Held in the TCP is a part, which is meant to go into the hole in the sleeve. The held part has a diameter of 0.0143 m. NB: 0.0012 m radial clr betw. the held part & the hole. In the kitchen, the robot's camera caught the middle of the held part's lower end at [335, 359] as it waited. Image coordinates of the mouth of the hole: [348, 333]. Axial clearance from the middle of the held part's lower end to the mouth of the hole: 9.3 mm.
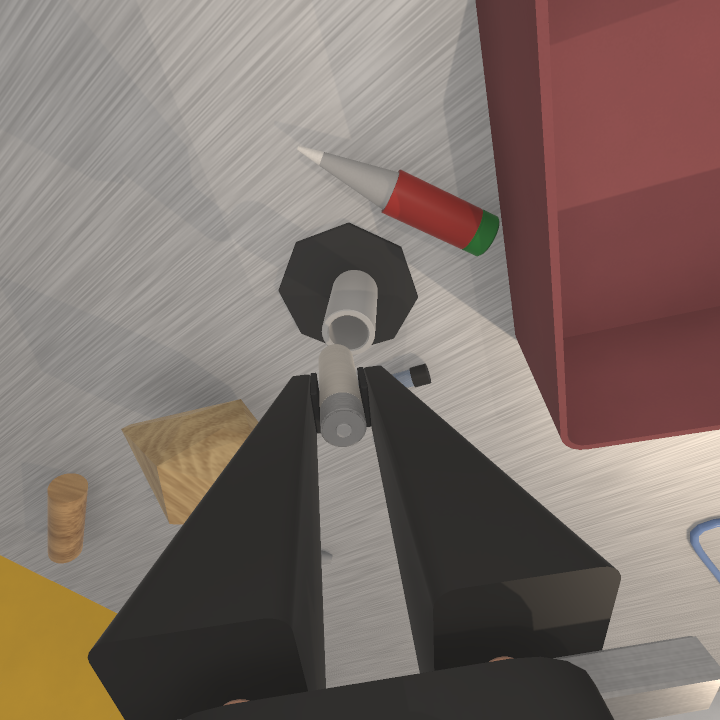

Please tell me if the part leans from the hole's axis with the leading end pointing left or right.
left
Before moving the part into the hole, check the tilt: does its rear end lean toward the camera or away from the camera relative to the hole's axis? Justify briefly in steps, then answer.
Leading end at [335, 359]
50 mm back along its center line: [343, 428]
If it were straight, that would be at [318, 450]
The difference has a component of 21.9 px toward the camera
At about 2.25 px/mm, that's 21.9 / 2.25 = 9.7 mm
Its rear end leans asin(9.7 / 50) = 11° that way, so its leading end points away from the camera
Answer: toward
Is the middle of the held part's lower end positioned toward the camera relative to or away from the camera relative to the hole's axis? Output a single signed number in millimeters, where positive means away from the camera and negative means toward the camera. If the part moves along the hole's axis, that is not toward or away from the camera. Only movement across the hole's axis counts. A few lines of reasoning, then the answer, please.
Leading end at [335, 359], hole at [348, 333]
Gap along the axis ≈ 9.3 mm
Pushed straight in, it lands at [338, 347]
Its miss has a component of 15.1 px away from the camera
Scale that way ≈ 1.97 px/mm
Offset = 15.1 / 1.97 = 7.7 mm
Answer: +7.7
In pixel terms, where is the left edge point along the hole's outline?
[328, 330]
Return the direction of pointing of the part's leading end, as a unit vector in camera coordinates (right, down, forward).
[-0.10, -0.43, 0.90]
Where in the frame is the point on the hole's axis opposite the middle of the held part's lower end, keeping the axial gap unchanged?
[346, 345]
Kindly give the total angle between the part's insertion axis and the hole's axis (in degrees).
13
